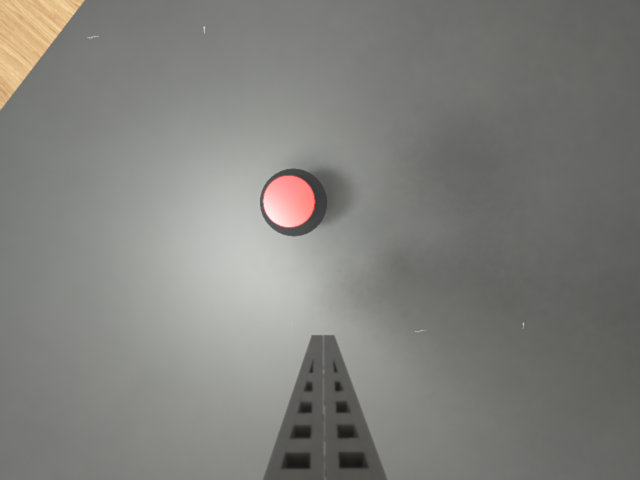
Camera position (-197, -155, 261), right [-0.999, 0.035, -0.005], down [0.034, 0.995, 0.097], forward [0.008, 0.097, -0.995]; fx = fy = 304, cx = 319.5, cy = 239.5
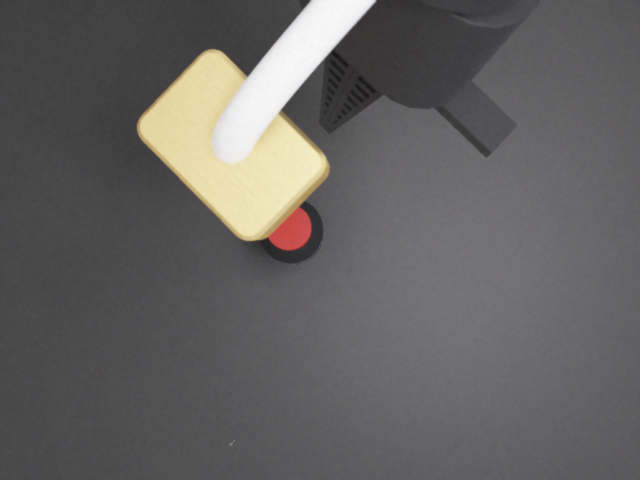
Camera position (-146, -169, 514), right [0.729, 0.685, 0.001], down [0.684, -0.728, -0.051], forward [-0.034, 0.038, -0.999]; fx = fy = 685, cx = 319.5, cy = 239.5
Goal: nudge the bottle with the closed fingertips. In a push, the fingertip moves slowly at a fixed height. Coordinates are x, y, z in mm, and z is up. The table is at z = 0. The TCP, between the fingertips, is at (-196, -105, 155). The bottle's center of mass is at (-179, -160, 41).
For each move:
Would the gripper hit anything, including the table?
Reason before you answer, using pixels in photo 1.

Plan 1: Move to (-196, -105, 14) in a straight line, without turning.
Path of the gripper's tip: (323, 349) to (322, 271)
Height above the table: 155 mm to 14 mm
Nothing is in the way.
Answer: No
